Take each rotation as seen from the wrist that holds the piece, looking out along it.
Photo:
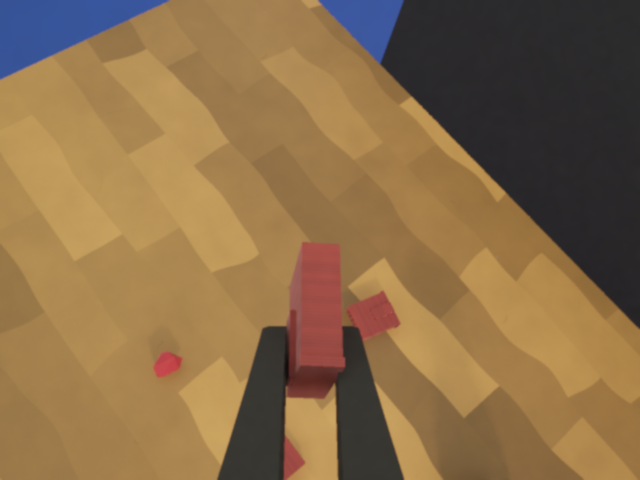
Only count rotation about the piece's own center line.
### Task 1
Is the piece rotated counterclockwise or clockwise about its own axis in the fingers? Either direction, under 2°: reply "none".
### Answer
Clockwise
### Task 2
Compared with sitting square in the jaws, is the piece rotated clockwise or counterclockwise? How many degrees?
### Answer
8° clockwise
